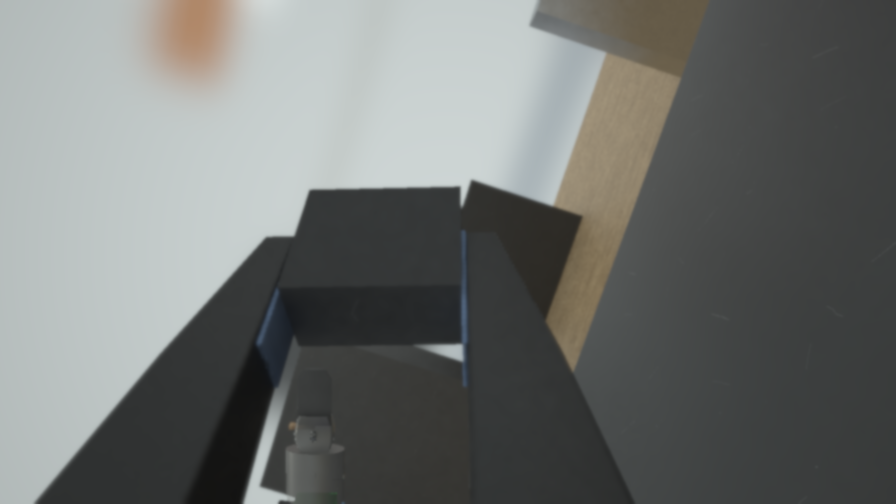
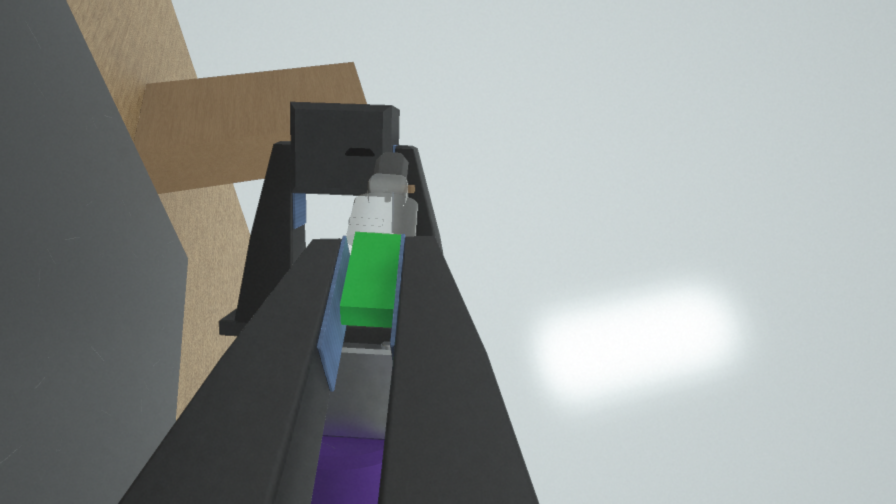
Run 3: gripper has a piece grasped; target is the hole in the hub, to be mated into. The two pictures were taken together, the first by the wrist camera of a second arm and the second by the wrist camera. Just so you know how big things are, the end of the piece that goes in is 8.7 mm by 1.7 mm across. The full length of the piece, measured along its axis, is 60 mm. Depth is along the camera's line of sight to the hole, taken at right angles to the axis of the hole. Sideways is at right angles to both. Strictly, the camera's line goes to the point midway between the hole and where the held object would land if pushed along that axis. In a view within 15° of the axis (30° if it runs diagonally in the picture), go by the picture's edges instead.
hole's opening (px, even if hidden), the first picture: [357, 301]
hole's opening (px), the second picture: [359, 152]
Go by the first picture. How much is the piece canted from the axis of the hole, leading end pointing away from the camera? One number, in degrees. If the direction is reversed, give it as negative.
+28
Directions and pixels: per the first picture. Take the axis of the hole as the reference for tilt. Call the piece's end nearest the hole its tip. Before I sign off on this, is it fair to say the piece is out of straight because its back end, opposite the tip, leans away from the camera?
No
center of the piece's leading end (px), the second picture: [393, 154]
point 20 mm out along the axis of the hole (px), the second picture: [344, 151]
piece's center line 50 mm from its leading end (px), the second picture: [374, 279]
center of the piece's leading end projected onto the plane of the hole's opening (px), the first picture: [291, 302]
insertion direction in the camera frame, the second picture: [0.06, -0.17, 0.98]
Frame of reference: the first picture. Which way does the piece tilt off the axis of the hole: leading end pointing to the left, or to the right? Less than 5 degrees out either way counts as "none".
right
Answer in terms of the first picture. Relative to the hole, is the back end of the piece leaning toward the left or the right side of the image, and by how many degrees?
Toward the left side, 15 degrees
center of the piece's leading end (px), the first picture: [314, 368]
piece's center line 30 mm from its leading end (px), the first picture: [315, 472]
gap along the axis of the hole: 25.4 mm
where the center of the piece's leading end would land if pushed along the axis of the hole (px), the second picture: [405, 154]
